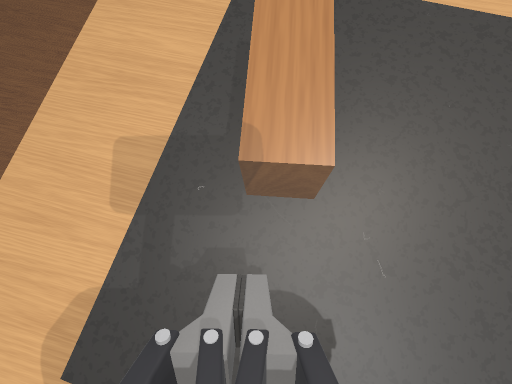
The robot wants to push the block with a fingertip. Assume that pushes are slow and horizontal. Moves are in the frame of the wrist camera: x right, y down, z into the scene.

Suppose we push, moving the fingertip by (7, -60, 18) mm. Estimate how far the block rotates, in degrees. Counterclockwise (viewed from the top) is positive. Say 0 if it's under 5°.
0

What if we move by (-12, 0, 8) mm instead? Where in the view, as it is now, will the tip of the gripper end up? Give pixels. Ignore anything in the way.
(216, 286)

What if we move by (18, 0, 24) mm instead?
(279, 275)
